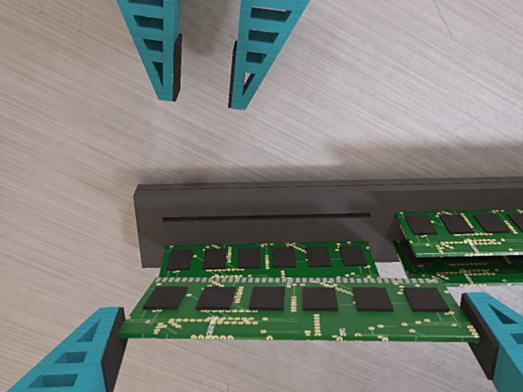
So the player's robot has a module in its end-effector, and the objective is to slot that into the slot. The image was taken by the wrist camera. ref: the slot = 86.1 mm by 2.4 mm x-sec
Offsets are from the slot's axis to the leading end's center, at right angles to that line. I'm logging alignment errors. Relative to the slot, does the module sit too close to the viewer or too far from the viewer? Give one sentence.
It sits too close to the viewer.
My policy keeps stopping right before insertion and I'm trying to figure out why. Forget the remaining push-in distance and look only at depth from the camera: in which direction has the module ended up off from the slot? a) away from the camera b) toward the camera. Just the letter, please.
b
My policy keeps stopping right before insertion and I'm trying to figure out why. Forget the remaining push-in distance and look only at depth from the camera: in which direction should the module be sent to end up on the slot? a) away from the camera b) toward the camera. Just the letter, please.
a
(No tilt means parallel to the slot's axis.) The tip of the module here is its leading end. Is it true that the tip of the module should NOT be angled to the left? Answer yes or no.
no
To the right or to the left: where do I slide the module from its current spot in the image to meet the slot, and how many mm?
To the left, 7.9 mm
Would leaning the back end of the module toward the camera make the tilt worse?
Yes
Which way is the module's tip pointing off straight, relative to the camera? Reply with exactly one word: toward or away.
away
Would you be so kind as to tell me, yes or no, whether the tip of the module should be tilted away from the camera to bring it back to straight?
No
